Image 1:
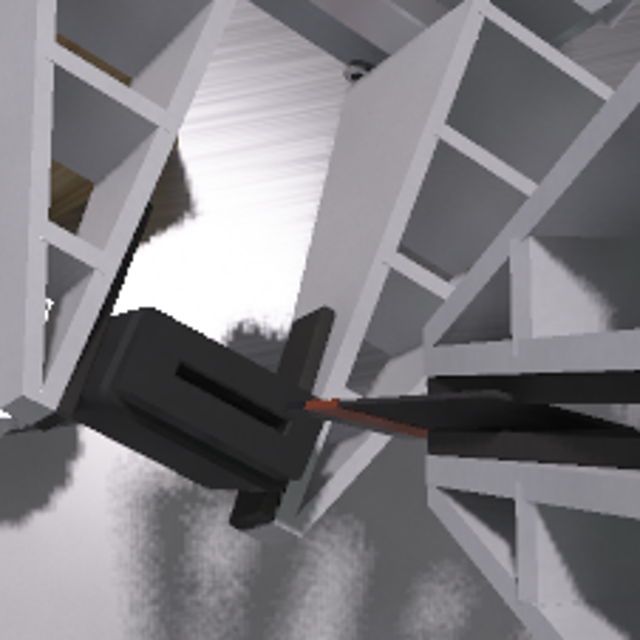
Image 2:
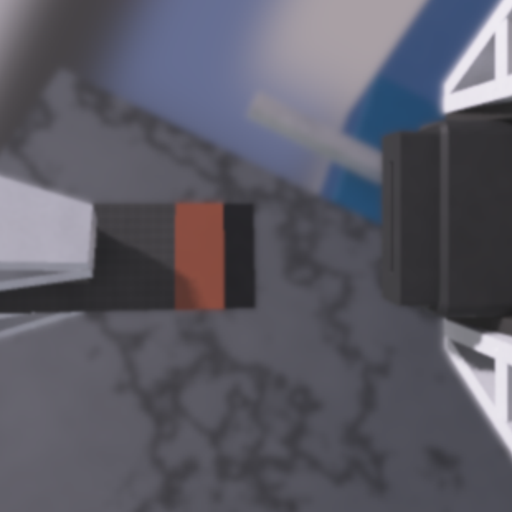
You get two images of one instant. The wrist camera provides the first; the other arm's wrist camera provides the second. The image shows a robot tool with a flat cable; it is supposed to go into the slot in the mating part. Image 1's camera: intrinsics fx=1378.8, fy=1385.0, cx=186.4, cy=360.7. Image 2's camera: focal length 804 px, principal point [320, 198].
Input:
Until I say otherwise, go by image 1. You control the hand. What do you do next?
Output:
Turn the flat cable 14° clockwise, as seen from its rear end. Move the flat cable 3.0 mm toward the top of the picture and 3.7 mm toward the viewer. Then slide it straight in.
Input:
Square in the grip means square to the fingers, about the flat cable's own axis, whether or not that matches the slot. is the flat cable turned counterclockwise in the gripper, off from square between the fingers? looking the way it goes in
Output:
no
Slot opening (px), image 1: [233, 398]
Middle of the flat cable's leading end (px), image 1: [347, 421]
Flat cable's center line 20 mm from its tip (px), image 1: [464, 416]
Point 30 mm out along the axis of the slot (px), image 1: [377, 386]
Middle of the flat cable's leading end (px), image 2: [255, 255]
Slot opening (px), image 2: [390, 217]
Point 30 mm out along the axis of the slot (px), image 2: [156, 218]
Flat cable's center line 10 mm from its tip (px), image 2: [175, 256]
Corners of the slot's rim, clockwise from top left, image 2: [389, 163], [392, 163], [392, 272], [389, 271]
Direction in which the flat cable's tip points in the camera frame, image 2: [0.98, 0.00, 0.17]
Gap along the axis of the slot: 17.6 mm
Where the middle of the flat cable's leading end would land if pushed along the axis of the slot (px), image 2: [389, 253]
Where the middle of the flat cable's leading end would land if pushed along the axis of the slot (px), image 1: [266, 424]
